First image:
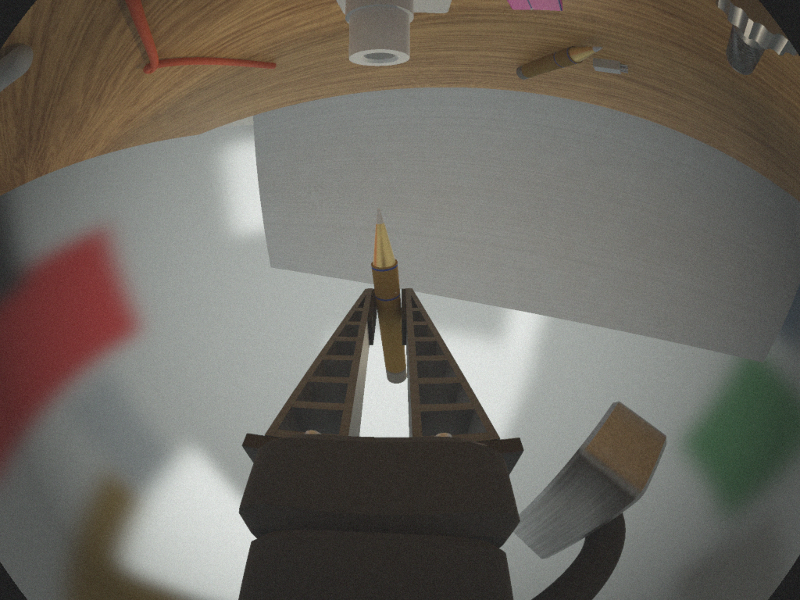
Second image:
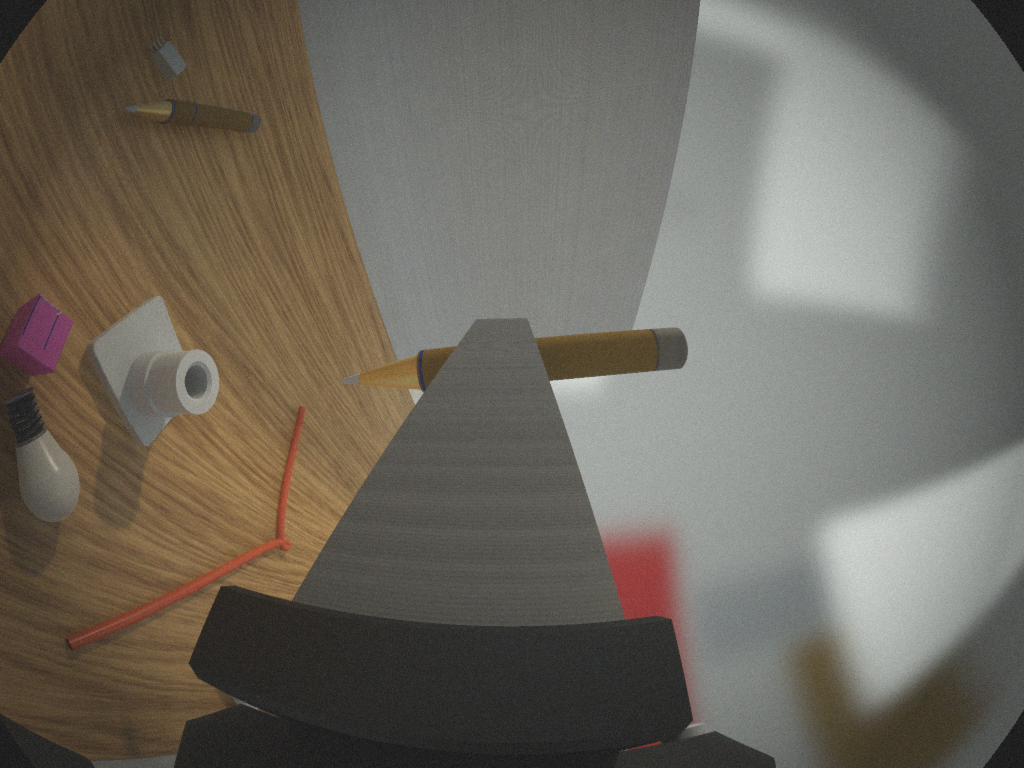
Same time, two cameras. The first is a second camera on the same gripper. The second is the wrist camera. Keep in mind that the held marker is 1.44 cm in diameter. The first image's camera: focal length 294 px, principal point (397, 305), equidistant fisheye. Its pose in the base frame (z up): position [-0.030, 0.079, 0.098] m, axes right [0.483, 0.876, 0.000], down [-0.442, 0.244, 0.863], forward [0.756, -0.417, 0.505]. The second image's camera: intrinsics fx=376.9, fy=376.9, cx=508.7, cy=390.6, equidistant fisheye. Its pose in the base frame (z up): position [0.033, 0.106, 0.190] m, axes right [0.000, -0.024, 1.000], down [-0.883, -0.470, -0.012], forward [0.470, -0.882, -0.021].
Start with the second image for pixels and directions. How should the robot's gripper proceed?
Tilt the held marker's rear end 5 degrees toward the bottom of the picture, pivoting on its leading end. Shift the held marker 1.3 mm toward the top of the picture. Then slide it straight in.
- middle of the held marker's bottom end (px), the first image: (378, 208)
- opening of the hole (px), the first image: (379, 58)
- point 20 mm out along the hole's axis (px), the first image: (379, 95)
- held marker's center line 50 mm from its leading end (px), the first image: (387, 294)
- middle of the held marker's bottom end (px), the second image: (342, 381)
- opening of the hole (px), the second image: (198, 381)
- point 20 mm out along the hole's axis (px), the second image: (227, 380)
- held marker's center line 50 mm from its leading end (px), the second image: (481, 365)
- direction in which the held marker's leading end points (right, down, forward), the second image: [-0.99, 0.10, 0.03]
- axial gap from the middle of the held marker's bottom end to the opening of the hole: 77.8 mm
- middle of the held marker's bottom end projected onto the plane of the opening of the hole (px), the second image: (198, 385)
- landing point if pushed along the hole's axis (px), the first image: (377, 57)
